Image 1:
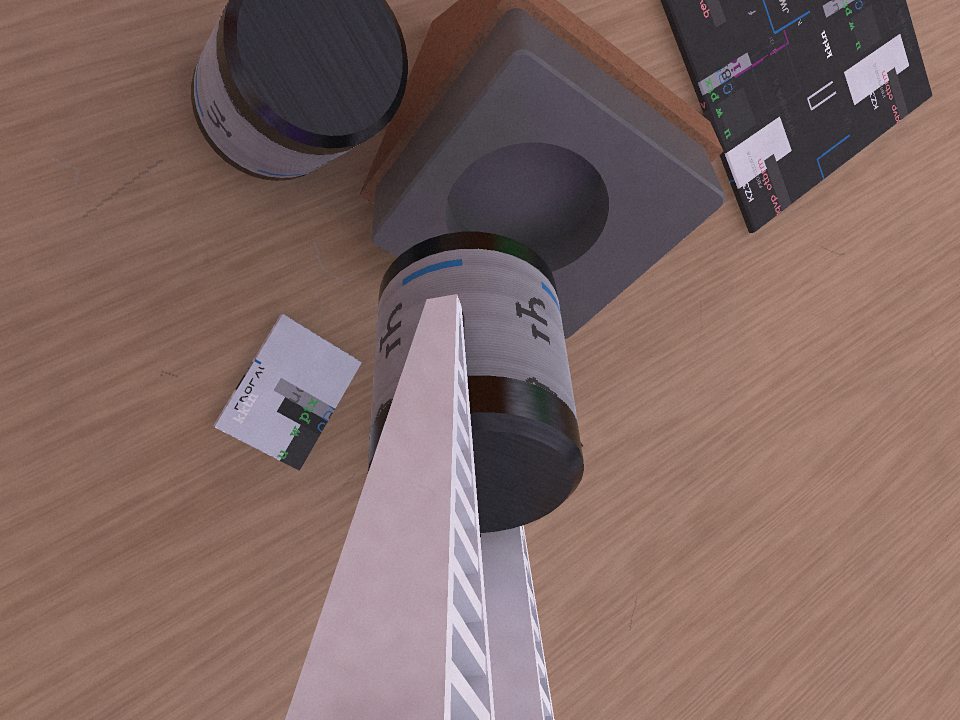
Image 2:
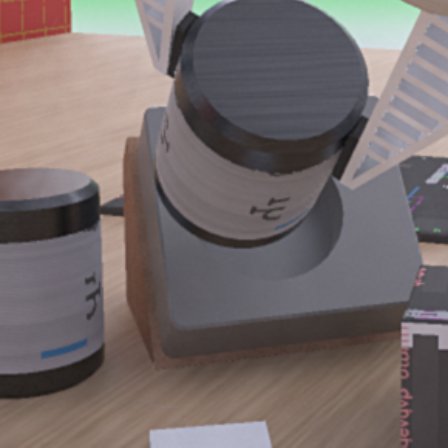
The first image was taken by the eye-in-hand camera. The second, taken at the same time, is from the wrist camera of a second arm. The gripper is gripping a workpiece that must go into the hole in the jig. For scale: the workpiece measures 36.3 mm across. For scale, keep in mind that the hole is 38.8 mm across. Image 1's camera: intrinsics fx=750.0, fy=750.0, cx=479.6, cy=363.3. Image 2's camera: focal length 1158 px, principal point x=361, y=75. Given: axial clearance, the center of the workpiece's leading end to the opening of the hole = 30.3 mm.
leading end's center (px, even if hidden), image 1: x=467, y=294
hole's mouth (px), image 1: x=527, y=215
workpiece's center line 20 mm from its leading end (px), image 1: x=471, y=368
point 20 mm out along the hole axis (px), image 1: x=534, y=271
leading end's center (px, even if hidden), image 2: x=235, y=175
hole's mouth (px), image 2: x=267, y=206
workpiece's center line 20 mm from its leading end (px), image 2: x=252, y=131
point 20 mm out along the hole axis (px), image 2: x=282, y=168
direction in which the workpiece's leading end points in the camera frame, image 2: [-0.27, 0.52, 0.81]
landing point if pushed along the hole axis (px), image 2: x=215, y=234
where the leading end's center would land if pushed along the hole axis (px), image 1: x=464, y=205
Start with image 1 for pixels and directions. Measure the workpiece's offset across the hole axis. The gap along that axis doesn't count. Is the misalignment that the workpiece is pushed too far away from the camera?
No
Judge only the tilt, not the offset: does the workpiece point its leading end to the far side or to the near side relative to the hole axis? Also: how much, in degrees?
near side, 1°
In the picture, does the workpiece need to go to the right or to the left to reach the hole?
It needs to go to the right.
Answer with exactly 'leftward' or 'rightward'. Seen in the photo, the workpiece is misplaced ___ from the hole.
leftward
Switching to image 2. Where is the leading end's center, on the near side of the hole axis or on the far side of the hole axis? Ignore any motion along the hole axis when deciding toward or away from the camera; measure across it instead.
near side
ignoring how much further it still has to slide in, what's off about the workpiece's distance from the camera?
it's too close
